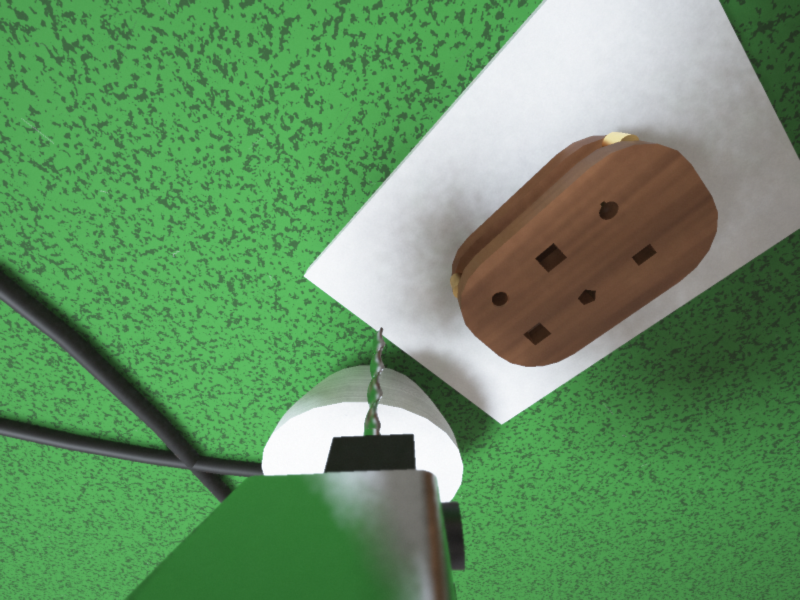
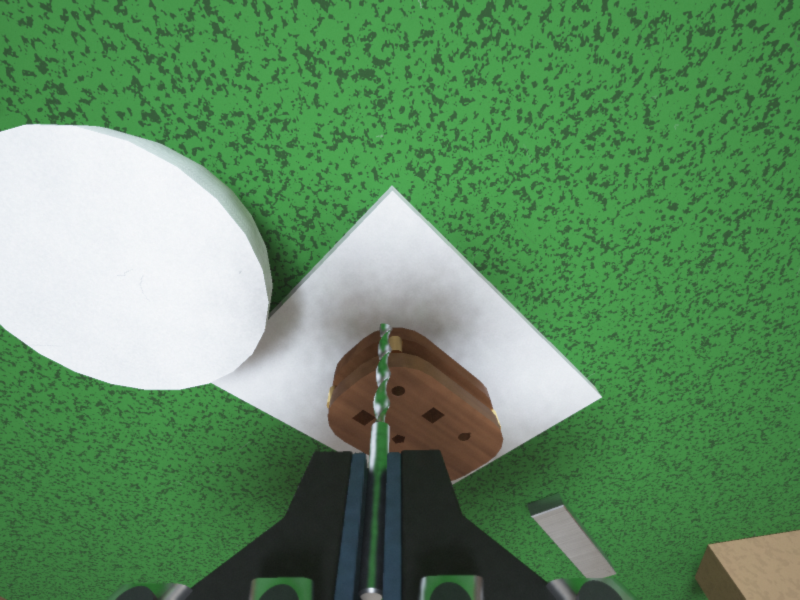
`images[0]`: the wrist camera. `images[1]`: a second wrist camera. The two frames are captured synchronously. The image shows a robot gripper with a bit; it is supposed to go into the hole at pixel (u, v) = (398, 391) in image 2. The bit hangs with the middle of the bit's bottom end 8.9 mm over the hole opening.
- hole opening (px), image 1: [500, 299]
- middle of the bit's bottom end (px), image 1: [379, 332]
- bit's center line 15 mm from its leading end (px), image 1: [376, 373]
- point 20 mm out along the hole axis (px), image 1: [521, 344]
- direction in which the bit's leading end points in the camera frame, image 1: [0.00, -0.52, 0.85]
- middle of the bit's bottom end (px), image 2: [386, 326]
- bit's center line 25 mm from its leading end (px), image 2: [381, 402]
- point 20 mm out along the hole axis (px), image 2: [401, 446]
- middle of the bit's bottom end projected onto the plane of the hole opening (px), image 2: [385, 307]
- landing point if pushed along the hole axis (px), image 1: [381, 313]

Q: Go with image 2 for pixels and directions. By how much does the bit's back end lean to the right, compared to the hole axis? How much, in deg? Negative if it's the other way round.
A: -2

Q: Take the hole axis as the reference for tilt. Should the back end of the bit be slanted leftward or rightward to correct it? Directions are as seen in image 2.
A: It should be slanted rightward.

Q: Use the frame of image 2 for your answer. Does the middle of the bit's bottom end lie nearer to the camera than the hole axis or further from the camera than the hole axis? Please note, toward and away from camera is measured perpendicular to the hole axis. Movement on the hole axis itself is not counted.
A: nearer

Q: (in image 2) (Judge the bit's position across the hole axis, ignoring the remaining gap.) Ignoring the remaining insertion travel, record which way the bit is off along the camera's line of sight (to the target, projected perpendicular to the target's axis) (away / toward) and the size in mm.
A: Toward, 32 mm

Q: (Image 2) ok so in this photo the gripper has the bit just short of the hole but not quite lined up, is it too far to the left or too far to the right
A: too far to the left

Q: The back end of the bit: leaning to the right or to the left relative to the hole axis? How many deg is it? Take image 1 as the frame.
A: 0 deg
